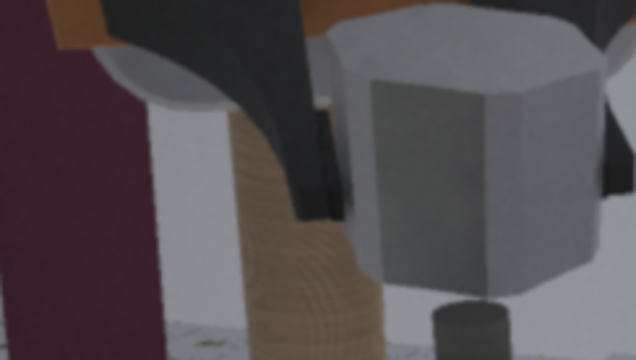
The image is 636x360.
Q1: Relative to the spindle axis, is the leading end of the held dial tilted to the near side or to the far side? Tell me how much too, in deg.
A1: 10° to the far side
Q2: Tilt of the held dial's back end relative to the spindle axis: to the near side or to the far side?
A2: near side
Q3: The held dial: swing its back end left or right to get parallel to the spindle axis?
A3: left
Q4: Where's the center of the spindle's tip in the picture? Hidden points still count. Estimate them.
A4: (470, 312)
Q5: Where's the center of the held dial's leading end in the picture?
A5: (471, 239)
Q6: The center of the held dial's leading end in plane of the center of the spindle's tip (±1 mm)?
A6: no
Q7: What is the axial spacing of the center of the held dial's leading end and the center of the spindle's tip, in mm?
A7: 8
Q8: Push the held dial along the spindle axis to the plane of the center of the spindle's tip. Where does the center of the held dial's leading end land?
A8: (476, 308)
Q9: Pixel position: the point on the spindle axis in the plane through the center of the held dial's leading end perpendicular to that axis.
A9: (465, 243)
